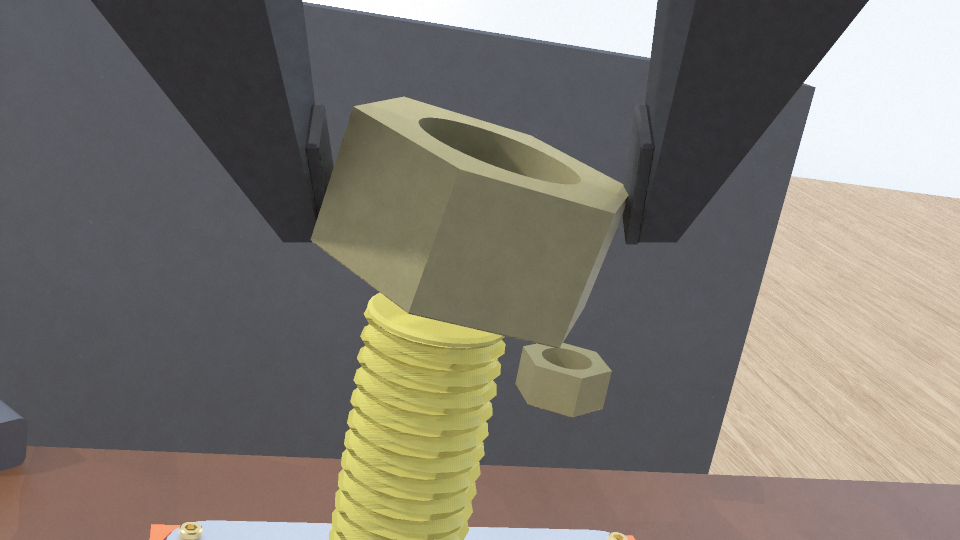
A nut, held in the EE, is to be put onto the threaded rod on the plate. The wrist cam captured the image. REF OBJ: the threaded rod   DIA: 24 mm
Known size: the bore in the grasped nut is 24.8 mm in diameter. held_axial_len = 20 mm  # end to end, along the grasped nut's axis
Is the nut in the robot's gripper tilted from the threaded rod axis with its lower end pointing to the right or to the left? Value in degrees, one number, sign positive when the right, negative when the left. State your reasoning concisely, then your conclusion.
Lower end at (453, 276)
20 mm back along its center line: (499, 152)
If it were straight, that would be at (477, 146)
The difference has a component of 22.5 px to the right
At about 6.96 px/mm, that's 22.5 / 6.96 = 3.2 mm
Its back end leans asin(3.2 / 20) = 9° that way, so its lower end points to the left
Answer: -9
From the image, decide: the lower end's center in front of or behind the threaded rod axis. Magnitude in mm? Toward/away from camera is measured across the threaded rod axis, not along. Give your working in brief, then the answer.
Lower end at (453, 276), threaded rod at (438, 311)
Gap along the axis ≈ 10.1 mm
Pushed straight on, it lands at (442, 339)
Its miss has a component of 26.8 px toward the viewer
Scale that way ≈ 2.28 px/mm
Offset = 26.8 / 2.28 = 11.8 mm
Answer: in front, 11.8 mm
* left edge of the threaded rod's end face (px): (372, 299)
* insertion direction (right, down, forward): [-0.18, 0.94, 0.30]
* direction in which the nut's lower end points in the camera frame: [-0.34, 0.90, 0.29]
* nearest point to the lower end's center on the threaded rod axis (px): (449, 252)
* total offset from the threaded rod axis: 11.8 mm
